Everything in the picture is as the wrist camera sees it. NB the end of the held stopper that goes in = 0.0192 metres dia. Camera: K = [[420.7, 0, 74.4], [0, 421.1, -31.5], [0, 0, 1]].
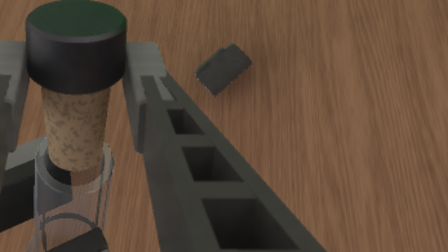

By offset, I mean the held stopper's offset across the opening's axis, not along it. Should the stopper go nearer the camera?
No
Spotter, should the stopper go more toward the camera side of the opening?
No
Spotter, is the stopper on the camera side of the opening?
Yes
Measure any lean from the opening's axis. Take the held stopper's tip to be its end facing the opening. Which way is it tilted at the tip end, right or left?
right
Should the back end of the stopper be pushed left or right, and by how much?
Right, 3.1°
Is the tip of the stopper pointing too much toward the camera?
Yes
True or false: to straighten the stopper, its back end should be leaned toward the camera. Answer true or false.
true
